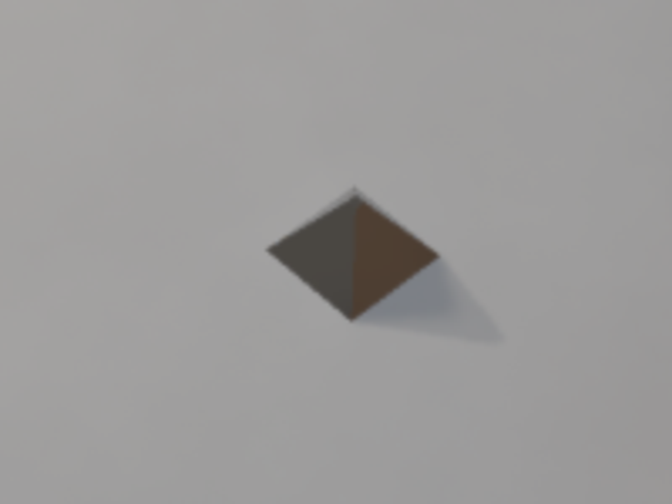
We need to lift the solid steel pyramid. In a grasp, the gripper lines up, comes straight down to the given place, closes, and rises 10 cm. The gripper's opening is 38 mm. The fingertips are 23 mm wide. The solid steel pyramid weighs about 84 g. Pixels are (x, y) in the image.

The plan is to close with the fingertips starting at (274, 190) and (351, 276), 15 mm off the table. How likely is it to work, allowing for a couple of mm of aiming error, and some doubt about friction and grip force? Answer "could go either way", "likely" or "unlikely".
could go either way
